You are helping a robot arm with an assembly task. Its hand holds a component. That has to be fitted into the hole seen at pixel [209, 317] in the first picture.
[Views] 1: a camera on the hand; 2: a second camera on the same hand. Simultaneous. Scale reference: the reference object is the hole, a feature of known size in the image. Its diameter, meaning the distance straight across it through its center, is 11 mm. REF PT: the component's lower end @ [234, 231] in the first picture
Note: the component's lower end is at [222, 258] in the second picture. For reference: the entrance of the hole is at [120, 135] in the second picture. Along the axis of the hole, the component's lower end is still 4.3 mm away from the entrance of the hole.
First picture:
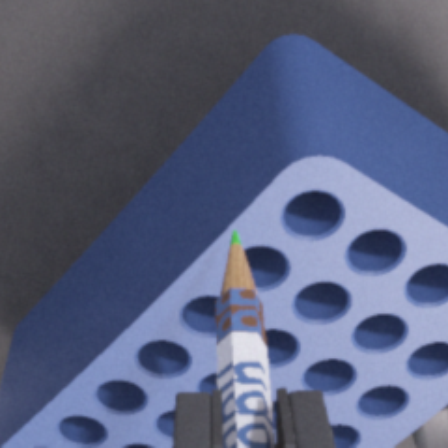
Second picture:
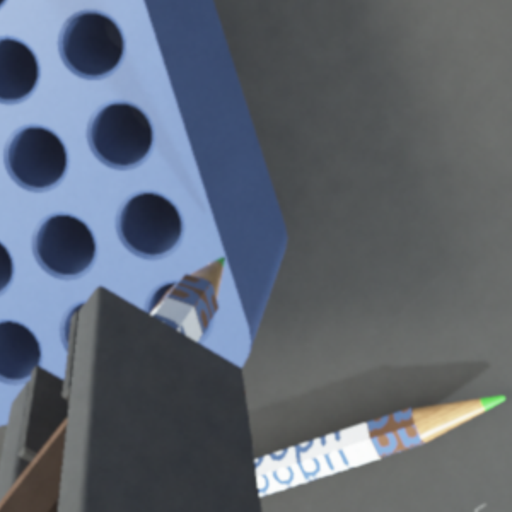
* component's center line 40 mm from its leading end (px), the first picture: [244, 400]
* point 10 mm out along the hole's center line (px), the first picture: [209, 350]
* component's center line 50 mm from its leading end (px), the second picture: [127, 391]
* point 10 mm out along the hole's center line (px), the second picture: [104, 149]
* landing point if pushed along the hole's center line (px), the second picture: [227, 249]
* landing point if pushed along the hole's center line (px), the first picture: [234, 217]
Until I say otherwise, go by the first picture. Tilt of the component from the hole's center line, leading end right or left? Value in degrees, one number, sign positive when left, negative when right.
1
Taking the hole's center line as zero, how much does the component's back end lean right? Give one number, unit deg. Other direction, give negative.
1
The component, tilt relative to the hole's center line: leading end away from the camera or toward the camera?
toward
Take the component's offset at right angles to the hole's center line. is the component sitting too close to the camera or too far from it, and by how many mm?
too close to the camera, 25.7 mm
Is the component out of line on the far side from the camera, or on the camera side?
On the camera side, 25.7 mm.
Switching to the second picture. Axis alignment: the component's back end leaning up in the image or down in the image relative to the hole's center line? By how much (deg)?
up, 1°
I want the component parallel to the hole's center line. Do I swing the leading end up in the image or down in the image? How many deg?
up, 1°
